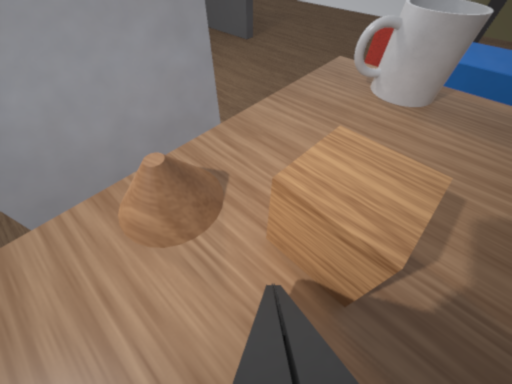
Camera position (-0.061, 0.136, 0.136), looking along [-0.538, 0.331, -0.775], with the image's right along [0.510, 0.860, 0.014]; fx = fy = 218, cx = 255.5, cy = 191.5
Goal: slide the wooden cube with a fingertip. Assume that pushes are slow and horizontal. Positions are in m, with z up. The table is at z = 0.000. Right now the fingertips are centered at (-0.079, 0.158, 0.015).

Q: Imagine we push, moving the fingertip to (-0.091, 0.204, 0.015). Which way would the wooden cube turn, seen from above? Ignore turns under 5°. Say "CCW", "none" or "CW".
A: none
